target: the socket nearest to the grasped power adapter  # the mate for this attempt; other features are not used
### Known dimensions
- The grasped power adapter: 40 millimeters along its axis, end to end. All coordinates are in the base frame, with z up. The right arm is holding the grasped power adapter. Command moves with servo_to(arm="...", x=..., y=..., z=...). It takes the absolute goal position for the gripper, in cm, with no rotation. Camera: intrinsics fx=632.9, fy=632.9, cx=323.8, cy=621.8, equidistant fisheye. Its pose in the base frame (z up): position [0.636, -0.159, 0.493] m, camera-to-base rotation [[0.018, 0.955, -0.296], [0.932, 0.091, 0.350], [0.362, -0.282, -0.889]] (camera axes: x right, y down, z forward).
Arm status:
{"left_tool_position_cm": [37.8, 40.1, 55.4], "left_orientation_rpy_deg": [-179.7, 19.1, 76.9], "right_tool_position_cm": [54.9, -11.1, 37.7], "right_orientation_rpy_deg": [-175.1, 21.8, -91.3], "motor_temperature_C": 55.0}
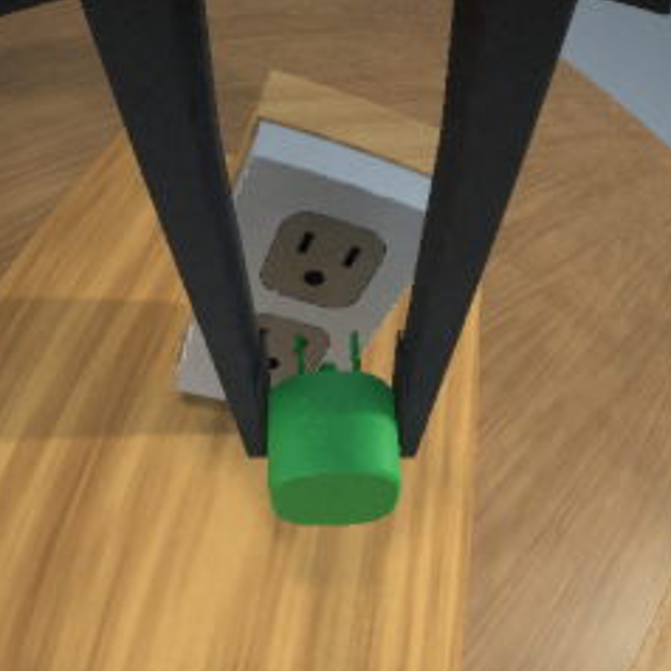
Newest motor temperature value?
55.0 C
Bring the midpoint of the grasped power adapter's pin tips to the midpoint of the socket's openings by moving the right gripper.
servo_to(arm="right", x=51.9, y=-11.3, z=38.0)
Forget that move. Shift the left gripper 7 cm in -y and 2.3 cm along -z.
servo_to(arm="left", x=37.8, y=33.1, z=53.1)
